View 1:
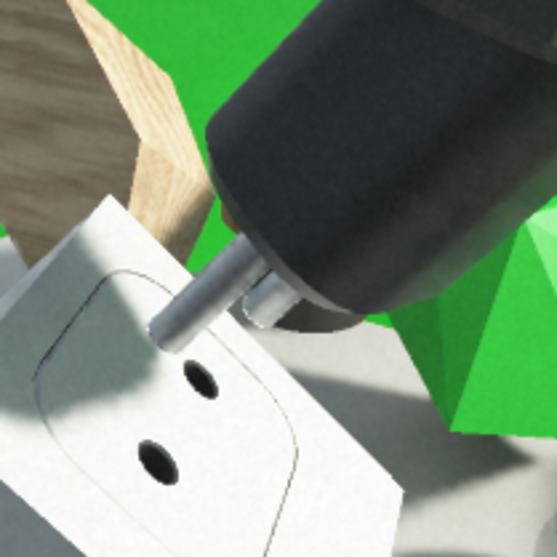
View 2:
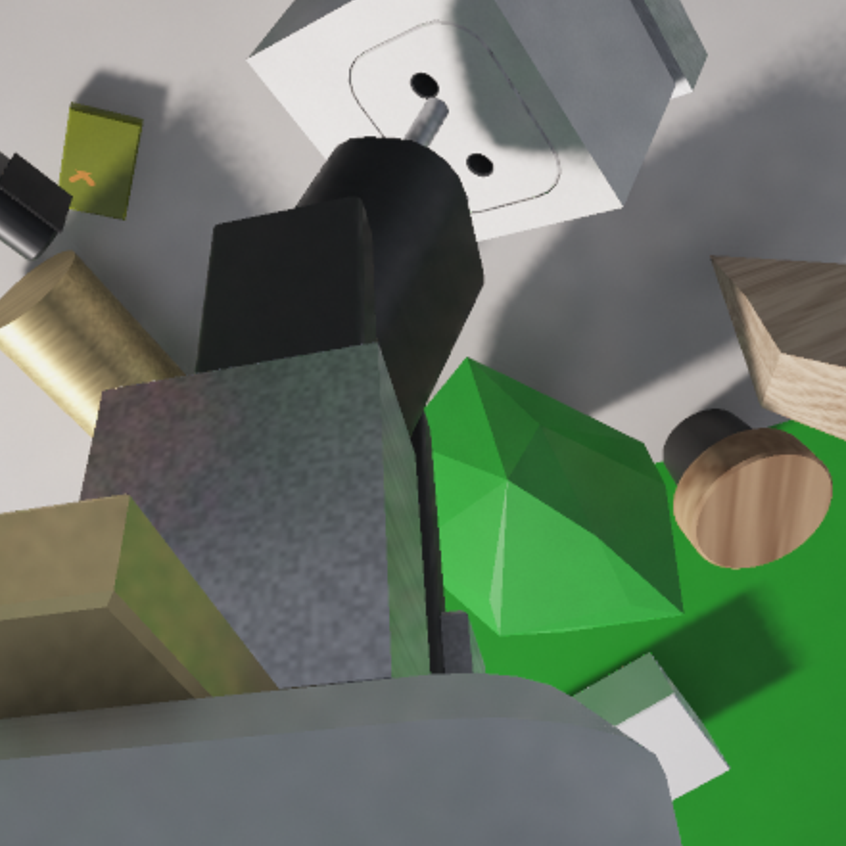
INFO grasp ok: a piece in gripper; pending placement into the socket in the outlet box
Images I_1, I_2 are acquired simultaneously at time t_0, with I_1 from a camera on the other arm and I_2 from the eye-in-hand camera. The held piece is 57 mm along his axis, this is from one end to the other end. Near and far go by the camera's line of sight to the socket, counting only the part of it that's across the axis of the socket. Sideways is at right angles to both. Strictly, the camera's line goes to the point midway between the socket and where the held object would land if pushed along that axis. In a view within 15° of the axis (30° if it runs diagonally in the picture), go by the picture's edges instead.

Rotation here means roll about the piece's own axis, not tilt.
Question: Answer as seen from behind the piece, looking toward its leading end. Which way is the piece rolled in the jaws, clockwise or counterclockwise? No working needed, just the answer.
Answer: counterclockwise

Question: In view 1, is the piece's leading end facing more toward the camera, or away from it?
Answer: away

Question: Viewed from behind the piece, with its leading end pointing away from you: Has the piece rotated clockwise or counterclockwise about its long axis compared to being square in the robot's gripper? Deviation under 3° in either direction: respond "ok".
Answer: ok
